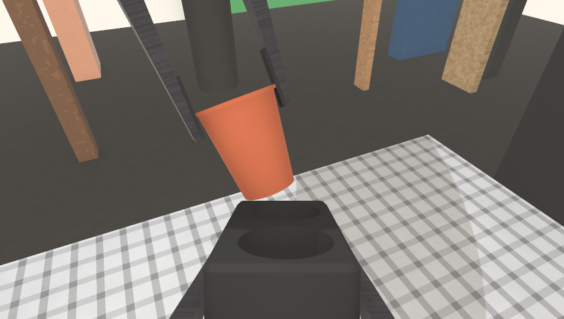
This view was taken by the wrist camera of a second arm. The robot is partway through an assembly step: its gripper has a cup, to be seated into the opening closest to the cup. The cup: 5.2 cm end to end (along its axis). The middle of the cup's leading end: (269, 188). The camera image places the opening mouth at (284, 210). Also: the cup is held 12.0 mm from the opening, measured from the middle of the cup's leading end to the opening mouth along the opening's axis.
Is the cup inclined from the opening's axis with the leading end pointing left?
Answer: no
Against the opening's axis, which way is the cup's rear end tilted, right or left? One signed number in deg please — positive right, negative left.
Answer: -20
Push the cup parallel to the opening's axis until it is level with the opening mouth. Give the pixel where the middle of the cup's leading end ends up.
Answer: (269, 209)
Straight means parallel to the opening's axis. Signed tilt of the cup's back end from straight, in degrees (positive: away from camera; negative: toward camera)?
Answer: -6°
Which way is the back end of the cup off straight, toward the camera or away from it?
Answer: Toward the camera, by 6°.
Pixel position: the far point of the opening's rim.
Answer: (284, 202)
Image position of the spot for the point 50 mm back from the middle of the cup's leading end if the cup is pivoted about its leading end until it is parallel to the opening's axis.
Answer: (268, 97)
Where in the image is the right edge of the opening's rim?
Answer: (320, 210)
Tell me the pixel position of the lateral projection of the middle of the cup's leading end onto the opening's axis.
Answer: (284, 189)
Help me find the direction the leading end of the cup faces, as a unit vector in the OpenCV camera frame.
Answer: [0.34, 0.92, 0.20]
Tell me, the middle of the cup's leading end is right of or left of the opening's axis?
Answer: left
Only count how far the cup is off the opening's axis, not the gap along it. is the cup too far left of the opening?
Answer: yes
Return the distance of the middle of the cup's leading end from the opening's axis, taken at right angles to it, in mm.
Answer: 9 mm
